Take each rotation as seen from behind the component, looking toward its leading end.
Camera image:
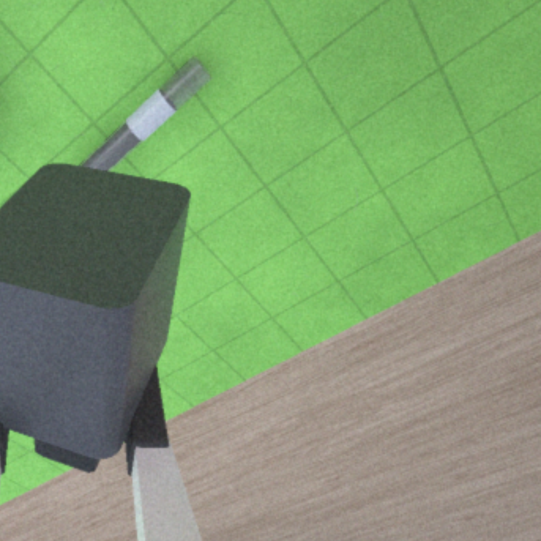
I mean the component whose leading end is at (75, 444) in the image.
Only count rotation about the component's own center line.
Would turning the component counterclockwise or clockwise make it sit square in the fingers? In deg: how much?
22° counterclockwise
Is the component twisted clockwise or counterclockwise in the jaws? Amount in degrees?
22° clockwise
